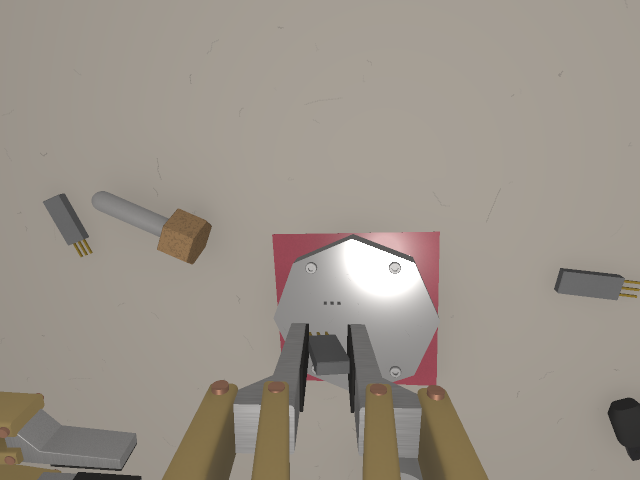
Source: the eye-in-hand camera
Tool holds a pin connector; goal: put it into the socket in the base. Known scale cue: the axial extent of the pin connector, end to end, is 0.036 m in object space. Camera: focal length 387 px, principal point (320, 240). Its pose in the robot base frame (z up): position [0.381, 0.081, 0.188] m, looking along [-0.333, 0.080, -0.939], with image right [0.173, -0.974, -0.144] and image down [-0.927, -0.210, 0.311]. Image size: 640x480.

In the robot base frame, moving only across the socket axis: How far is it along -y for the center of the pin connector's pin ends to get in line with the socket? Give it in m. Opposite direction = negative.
0.0020

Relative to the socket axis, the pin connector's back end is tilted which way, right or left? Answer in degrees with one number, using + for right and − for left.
14

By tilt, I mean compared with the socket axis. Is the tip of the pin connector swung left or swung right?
It's swung left.

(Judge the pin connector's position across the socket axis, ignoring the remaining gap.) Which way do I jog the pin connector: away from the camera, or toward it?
toward

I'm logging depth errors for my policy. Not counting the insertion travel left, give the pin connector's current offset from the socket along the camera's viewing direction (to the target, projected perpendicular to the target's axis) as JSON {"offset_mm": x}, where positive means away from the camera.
{"offset_mm": 1.0}

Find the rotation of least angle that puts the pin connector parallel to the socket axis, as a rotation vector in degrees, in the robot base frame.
[-16, -11, 2]

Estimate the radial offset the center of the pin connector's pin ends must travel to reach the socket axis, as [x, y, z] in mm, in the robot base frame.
[0.8, -2.0, 0.0]

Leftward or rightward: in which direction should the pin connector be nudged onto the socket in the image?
Rightward

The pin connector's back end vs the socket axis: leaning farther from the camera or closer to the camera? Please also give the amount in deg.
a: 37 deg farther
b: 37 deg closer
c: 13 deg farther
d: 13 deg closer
d

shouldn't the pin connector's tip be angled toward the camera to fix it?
yes

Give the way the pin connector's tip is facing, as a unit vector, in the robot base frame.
[-0.27, 0.25, -0.93]

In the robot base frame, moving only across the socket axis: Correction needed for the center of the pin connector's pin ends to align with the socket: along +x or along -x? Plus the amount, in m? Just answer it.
+x, 0.0008 m

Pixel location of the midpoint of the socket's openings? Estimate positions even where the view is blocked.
(332, 303)

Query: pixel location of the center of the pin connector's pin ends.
(317, 333)

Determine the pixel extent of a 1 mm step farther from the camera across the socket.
1.8

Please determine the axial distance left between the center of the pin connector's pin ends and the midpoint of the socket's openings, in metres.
0.0325 m

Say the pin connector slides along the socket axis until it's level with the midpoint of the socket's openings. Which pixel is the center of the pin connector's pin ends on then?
(327, 303)
